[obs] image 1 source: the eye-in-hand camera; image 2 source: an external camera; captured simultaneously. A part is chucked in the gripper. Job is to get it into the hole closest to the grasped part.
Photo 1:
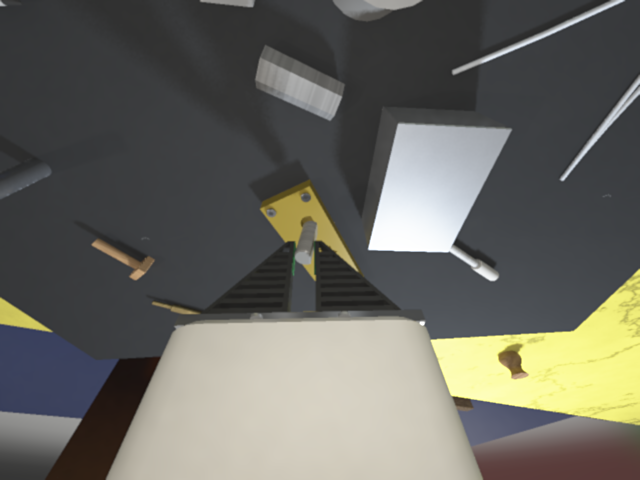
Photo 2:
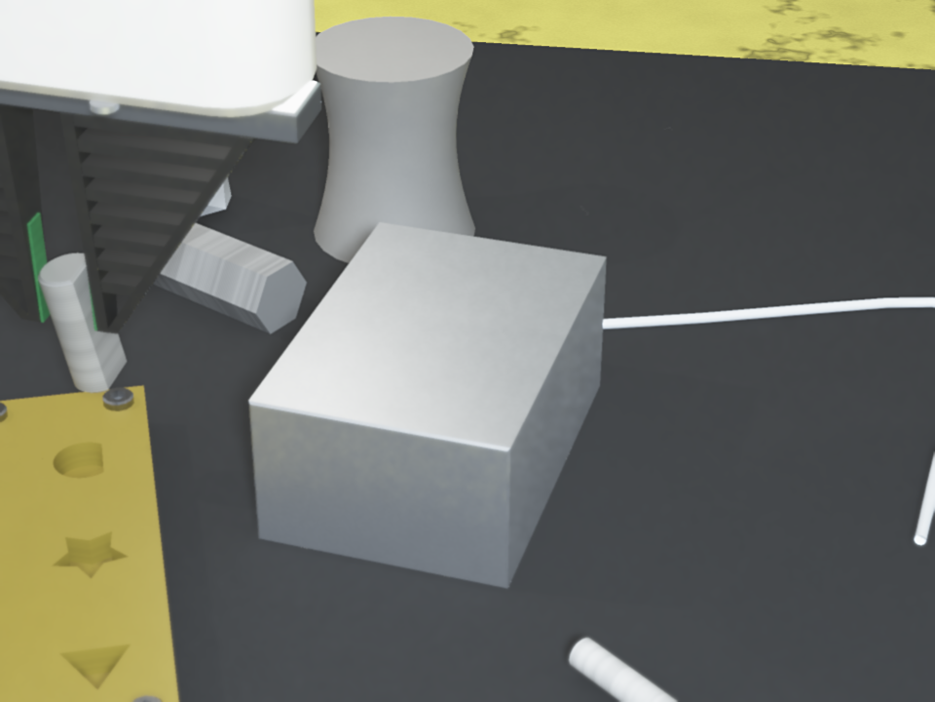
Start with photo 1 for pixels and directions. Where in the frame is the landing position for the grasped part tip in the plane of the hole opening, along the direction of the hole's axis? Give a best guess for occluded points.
(312, 213)

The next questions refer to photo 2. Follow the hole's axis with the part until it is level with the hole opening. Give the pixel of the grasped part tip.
(111, 440)

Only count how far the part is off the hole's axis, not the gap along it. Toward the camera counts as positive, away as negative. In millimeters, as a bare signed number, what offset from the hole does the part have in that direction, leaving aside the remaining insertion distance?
-5.7

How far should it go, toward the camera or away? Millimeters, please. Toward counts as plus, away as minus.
+5.7 mm

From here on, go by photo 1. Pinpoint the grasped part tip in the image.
(312, 227)

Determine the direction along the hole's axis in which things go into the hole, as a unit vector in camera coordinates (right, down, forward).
[-0.01, -0.64, 0.77]

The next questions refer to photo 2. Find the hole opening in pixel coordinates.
(84, 459)

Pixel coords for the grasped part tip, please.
(103, 377)

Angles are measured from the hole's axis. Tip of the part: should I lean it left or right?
Left.

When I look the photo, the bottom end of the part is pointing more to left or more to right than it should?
right

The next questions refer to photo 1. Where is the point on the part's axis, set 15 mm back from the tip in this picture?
(307, 244)

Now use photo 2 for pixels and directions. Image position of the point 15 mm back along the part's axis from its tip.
(82, 315)

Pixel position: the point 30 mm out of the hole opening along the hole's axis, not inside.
(67, 332)

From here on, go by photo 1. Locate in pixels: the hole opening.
(309, 223)

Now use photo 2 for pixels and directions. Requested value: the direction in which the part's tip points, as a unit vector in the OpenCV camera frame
[0.16, 0.82, 0.56]

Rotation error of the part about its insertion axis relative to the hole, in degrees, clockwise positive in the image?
+26

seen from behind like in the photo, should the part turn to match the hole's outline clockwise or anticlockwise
anticlockwise

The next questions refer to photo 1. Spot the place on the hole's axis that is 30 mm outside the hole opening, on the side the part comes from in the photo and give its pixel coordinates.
(308, 252)

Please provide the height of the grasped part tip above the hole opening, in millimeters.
15.3 mm

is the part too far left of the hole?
no

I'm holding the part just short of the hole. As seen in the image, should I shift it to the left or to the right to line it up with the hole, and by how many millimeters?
To the left, 2.0 mm
